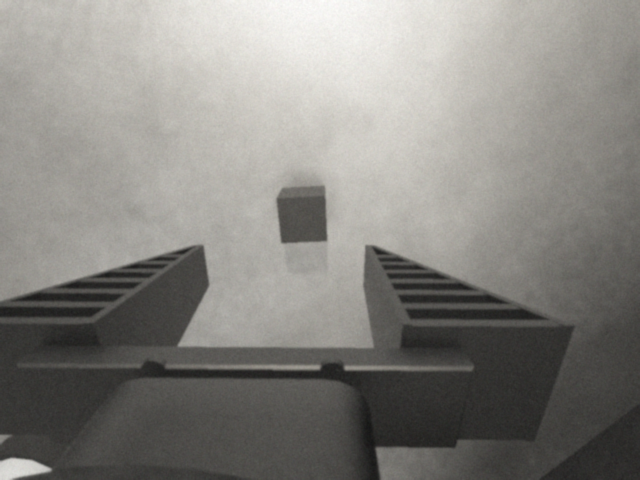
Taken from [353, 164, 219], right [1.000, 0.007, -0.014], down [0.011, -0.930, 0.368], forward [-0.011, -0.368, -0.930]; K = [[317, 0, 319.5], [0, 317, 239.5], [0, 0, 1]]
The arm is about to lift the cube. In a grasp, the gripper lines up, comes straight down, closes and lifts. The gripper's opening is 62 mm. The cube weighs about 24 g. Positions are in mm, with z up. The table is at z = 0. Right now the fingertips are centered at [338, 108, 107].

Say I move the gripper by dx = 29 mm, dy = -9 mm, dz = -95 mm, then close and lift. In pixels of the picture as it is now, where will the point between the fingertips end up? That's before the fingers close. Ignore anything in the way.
[344, 215]

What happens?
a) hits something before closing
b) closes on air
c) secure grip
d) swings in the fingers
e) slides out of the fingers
a

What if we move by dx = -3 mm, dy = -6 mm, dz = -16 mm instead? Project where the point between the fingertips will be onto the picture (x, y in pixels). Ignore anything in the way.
[283, 262]

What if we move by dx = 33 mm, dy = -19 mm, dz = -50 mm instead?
[356, 257]
